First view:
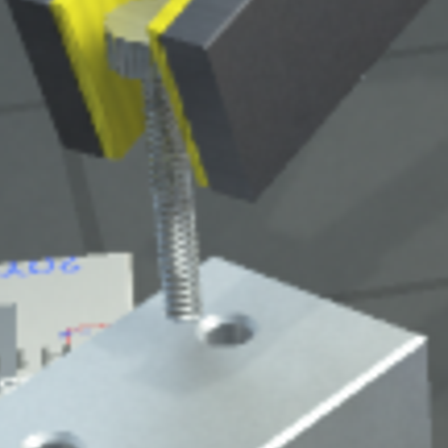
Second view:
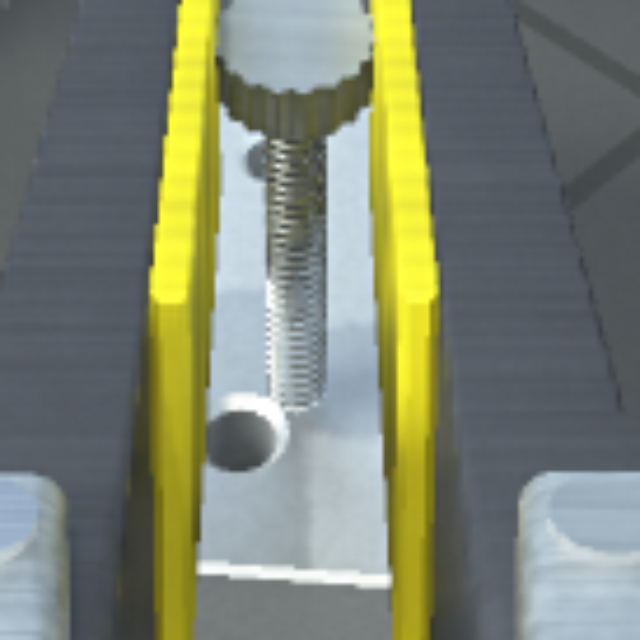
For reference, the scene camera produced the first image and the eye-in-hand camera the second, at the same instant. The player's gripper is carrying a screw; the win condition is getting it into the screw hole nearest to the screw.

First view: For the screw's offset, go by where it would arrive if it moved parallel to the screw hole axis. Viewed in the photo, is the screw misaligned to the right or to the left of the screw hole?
Left

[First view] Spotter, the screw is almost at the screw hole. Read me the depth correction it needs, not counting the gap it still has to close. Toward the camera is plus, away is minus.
+0.8 mm

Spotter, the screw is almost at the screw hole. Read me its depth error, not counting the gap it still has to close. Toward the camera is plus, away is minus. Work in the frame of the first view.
-0.8 mm
